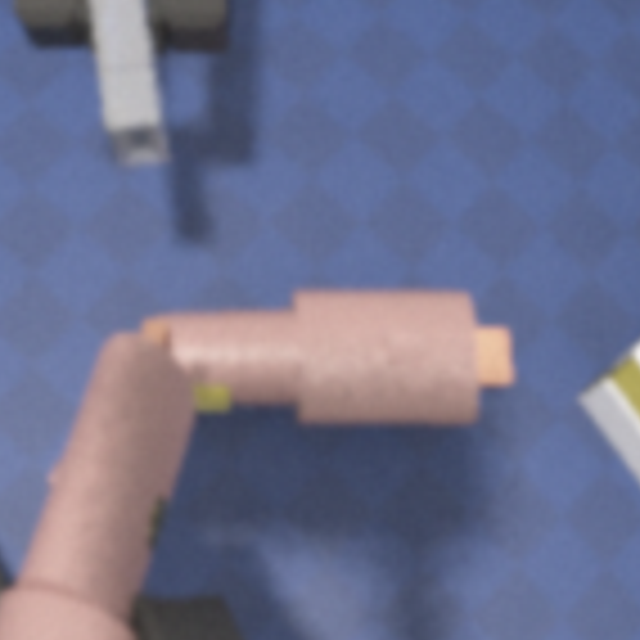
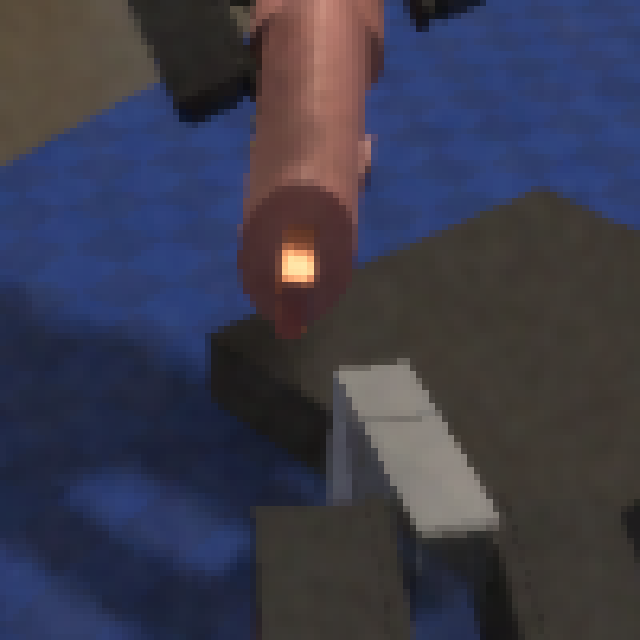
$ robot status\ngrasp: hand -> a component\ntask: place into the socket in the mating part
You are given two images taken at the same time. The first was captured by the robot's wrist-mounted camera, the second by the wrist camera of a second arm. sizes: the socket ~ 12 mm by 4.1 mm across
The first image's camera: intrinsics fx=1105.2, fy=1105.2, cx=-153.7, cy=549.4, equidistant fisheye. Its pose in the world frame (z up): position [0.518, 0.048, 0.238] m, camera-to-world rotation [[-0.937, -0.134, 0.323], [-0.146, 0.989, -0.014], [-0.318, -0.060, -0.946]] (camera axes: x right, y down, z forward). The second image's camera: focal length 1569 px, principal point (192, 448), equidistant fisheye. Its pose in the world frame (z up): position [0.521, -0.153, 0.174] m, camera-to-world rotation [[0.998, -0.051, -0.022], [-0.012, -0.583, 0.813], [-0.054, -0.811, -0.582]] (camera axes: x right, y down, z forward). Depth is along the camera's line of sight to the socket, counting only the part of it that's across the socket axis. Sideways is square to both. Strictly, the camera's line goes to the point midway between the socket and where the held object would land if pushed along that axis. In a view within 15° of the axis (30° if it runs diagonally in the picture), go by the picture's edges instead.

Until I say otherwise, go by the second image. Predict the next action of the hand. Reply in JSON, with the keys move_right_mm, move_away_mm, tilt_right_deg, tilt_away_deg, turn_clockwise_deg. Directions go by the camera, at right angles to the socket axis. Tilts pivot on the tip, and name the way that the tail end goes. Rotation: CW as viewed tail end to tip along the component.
{"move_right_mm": 1.3, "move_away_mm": -2.1, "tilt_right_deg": -25, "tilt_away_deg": 14, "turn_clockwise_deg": 2}
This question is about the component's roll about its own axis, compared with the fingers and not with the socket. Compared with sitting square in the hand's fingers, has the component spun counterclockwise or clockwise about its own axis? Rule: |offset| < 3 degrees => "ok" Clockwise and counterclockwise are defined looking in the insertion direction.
Counterclockwise
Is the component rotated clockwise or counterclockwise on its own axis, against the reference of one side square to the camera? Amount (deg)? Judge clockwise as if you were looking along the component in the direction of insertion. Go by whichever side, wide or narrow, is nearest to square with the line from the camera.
Counterclockwise, 2 degrees
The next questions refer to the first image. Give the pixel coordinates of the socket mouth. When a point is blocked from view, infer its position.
(138, 146)
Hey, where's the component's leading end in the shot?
(161, 342)
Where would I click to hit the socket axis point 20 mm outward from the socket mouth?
(151, 269)
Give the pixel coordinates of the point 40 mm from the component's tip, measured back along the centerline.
(81, 585)
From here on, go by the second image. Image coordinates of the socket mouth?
(367, 431)
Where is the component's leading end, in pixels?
(291, 310)
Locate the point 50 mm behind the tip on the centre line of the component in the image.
(317, 36)
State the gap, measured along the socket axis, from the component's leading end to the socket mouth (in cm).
3.05 cm
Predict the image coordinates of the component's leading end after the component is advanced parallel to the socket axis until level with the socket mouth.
(363, 451)
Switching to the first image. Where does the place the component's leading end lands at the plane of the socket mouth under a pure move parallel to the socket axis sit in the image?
(142, 151)
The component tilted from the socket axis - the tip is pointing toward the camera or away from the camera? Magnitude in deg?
Away, 22 degrees
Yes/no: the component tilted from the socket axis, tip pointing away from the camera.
Yes
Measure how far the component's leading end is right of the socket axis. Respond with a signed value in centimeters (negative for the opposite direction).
0.05
